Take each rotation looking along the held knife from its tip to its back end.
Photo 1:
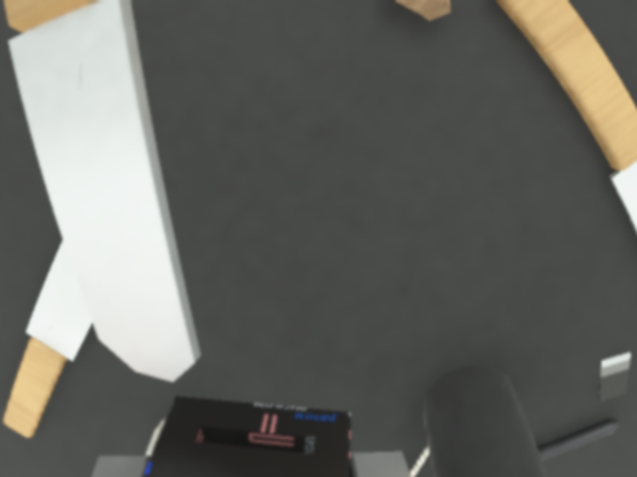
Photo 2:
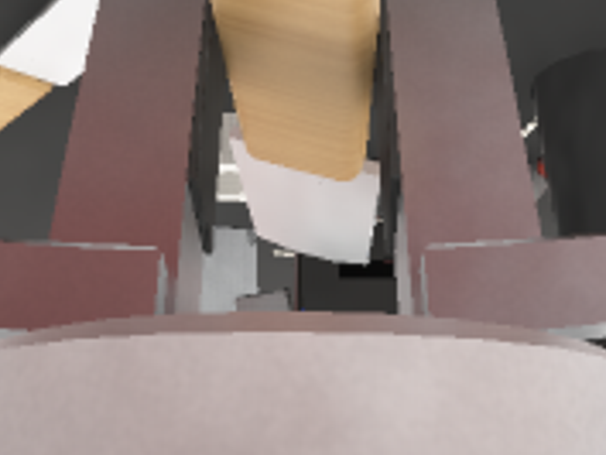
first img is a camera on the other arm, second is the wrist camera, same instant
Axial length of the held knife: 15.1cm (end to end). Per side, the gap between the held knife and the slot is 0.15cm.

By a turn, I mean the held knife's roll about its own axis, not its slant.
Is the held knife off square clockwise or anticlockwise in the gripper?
anticlockwise

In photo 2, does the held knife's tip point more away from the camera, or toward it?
away

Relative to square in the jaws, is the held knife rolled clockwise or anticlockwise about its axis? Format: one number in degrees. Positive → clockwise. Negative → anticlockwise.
-16.4
